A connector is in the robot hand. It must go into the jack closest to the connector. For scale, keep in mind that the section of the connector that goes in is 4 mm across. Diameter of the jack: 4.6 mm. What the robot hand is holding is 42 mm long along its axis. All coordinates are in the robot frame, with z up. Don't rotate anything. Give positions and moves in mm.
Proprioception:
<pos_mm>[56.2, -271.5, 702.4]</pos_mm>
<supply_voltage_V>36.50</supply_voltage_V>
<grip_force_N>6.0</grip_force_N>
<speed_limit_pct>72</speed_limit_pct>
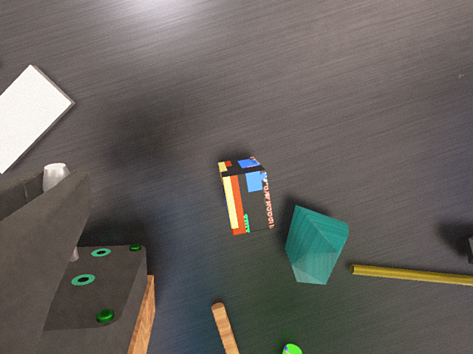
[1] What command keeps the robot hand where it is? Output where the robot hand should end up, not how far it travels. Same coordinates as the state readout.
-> [56.2, -271.5, 702.4]
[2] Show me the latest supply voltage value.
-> 36.50 V
